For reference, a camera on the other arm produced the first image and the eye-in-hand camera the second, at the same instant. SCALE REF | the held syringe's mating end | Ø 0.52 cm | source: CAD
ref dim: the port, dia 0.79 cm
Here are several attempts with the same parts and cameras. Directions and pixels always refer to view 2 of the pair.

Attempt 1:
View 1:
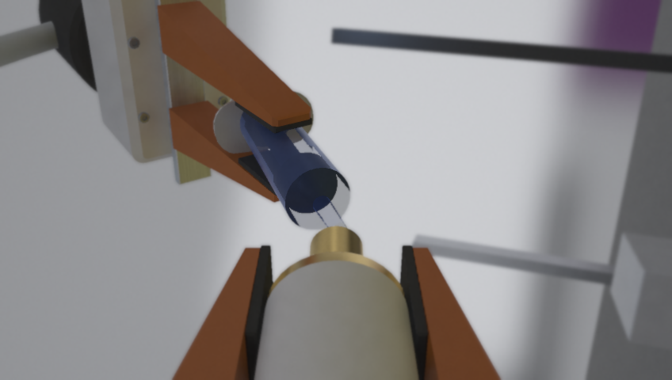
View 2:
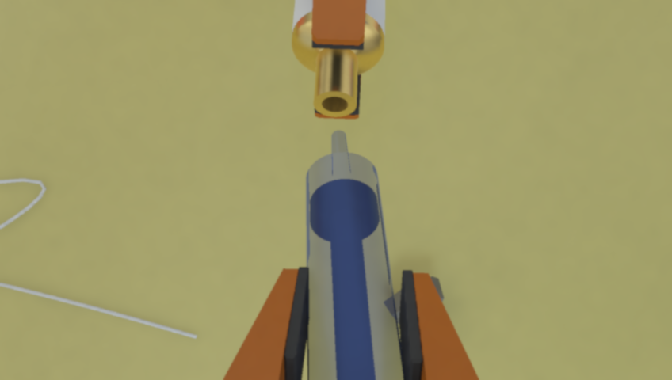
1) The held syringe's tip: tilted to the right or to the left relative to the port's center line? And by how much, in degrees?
left, 4°
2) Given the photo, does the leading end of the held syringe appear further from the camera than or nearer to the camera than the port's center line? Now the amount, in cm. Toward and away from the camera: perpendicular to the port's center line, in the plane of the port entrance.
further, 0.08 cm
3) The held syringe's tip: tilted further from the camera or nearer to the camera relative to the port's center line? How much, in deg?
further, 18°
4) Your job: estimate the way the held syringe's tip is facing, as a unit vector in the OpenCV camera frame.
[-0.04, -0.68, 0.73]

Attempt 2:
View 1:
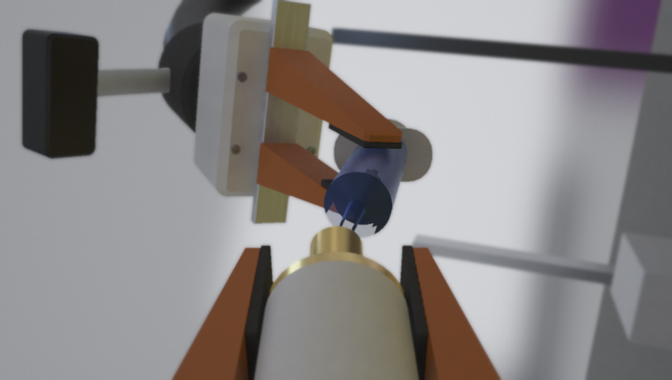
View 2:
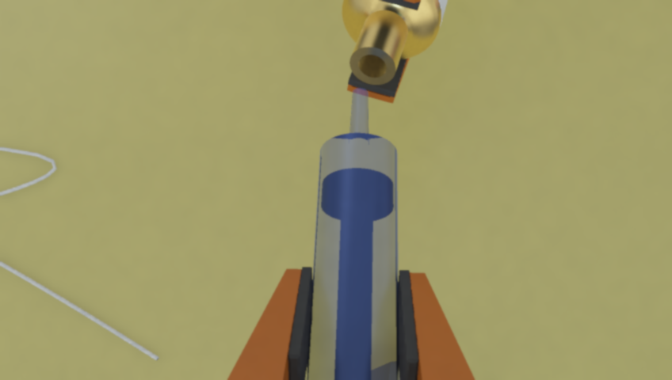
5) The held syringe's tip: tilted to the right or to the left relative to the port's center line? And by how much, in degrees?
left, 15°
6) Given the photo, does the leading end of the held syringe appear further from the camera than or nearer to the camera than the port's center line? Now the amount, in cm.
further, 0.29 cm
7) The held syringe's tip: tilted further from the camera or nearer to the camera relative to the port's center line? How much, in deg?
nearer, 8°
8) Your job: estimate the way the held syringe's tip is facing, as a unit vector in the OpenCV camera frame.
[0.04, -0.88, 0.47]

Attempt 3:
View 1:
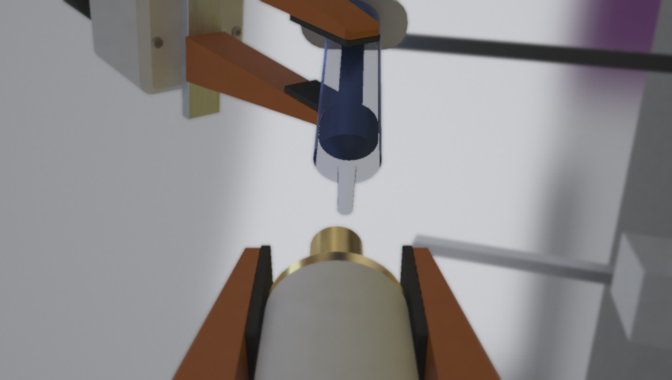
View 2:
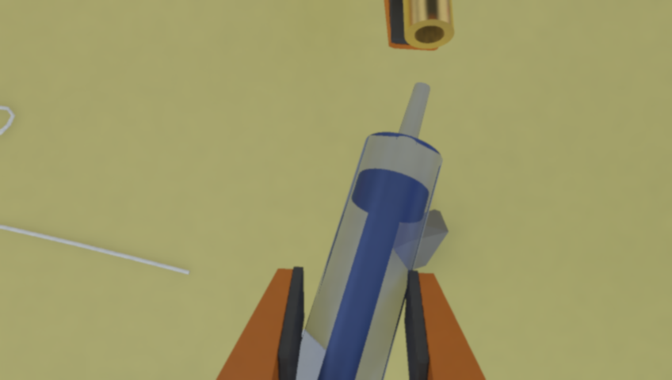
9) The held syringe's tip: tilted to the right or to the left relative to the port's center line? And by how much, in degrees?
right, 17°
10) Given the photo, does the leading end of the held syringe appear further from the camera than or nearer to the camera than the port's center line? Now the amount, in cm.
further, 0.17 cm
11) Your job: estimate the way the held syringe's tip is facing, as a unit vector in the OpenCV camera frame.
[0.29, -0.89, 0.34]

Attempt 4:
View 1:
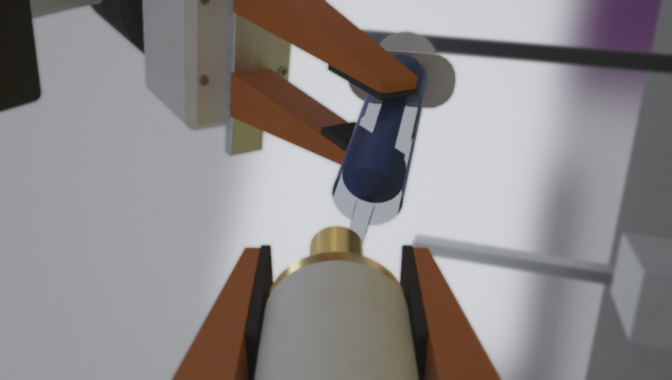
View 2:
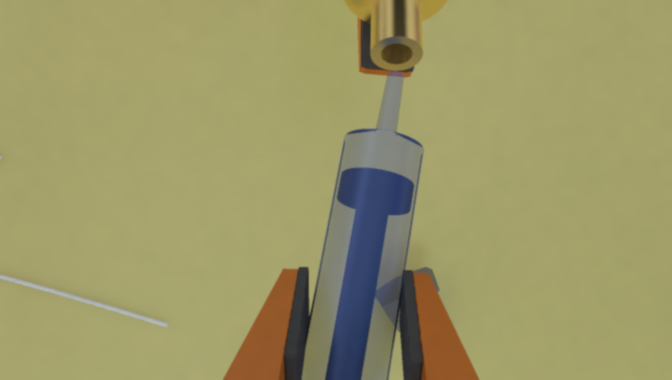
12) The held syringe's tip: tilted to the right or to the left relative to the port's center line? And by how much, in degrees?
right, 9°
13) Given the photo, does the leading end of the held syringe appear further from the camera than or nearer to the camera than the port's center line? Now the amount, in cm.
further, 0.44 cm
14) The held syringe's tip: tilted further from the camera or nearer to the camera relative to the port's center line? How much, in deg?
nearer, 11°
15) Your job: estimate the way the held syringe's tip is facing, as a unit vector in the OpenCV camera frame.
[0.18, -0.94, 0.28]

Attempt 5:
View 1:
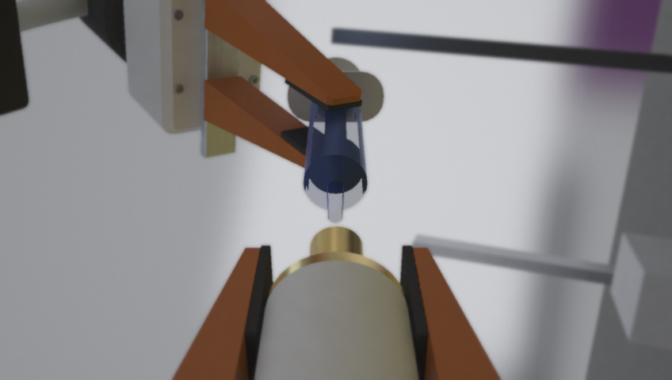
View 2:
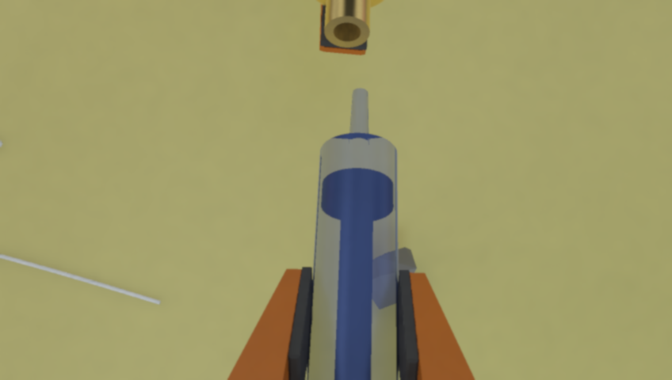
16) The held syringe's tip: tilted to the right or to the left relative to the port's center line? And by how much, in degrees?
0°
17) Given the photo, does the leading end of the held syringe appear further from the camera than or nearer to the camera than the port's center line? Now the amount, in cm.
further, 0.01 cm
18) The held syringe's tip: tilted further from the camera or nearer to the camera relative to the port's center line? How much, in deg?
0°
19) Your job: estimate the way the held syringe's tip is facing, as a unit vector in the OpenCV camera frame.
[0.04, -0.88, 0.47]
